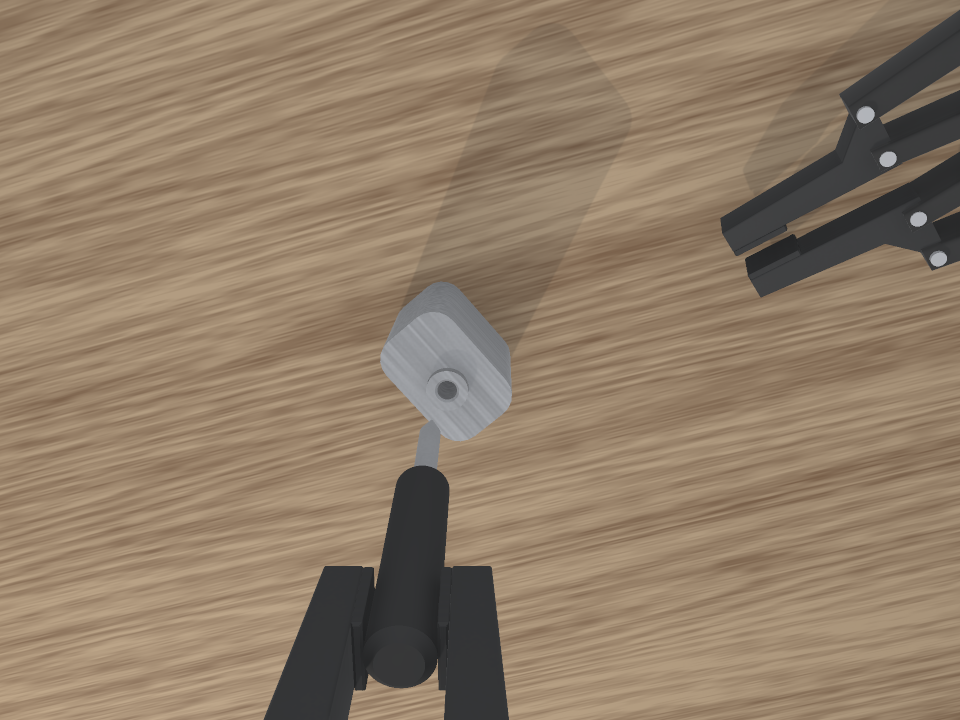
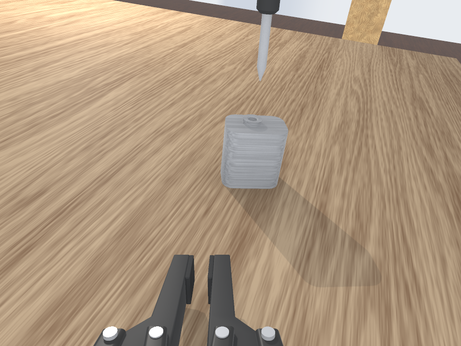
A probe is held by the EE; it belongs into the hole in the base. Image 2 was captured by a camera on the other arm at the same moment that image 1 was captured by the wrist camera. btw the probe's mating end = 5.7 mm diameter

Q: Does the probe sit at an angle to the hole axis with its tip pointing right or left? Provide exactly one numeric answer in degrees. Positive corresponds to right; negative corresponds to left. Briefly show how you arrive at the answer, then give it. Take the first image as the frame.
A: Tip at x=431, y=421
50 mm back along its center line: x=419, y=509
If it were straight, that would be at x=415, y=502
The difference has a component of 5.8 px right
At about 4.48 px/mm, that's 5.8 / 4.48 = 1.3 mm
Its back end leans asin(1.3 / 50) = 1° that way, so its tip points left
Final answer: -1

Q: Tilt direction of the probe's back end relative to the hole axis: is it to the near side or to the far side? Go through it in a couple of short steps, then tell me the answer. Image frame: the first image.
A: If it were straight, the probe would be seen about 22° from end-on
It's seen about 23° from end-on
Its back end leans 23 - 22 = 1° to the far side, so its tip points to the near side
Final answer: Far side
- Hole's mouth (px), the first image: x=447, y=391
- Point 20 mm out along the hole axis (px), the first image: x=443, y=414
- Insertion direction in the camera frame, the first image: [0.02, -0.30, 0.95]
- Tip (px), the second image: x=260, y=80
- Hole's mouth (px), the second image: x=252, y=118
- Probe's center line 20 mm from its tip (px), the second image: x=263, y=47
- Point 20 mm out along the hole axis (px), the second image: x=256, y=89
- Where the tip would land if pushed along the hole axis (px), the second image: x=254, y=117
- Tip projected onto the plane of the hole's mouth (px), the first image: x=437, y=391

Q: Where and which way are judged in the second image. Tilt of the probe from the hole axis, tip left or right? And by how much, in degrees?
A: 2° right

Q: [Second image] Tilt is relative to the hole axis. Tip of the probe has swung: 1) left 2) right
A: 2

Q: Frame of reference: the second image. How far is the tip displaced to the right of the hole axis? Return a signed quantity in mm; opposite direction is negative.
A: 1.3

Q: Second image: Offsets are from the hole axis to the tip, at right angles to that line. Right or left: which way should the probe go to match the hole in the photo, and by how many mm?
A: Left, 1.3 mm
